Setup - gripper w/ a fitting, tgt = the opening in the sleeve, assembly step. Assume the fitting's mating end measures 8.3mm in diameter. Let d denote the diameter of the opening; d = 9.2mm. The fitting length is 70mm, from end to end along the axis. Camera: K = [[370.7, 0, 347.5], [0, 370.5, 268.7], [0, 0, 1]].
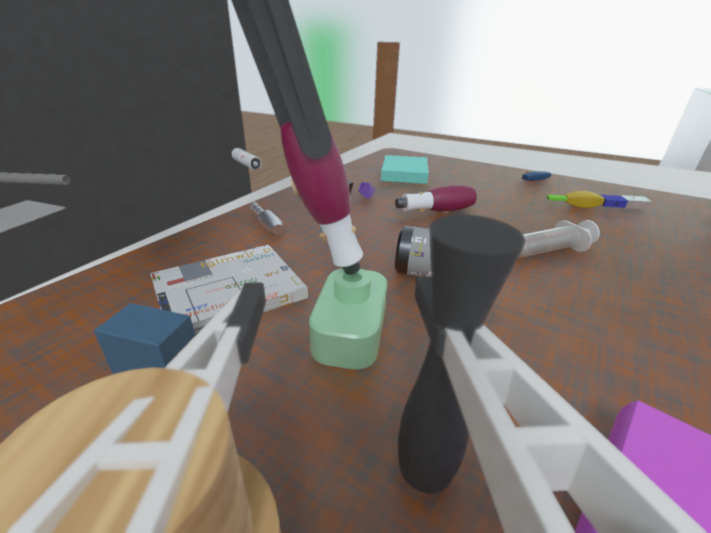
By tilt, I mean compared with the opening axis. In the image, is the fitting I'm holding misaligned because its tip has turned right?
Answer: Yes

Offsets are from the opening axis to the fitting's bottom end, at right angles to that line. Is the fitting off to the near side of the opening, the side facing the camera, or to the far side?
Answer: far

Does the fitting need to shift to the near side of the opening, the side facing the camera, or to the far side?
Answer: near

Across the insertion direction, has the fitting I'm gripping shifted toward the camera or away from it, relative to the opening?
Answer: It has shifted away from the camera.

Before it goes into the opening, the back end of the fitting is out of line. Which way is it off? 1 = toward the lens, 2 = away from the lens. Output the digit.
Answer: 1

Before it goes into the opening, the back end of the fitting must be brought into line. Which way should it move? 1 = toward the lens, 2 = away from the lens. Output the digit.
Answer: 2

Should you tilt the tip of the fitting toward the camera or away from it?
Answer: toward
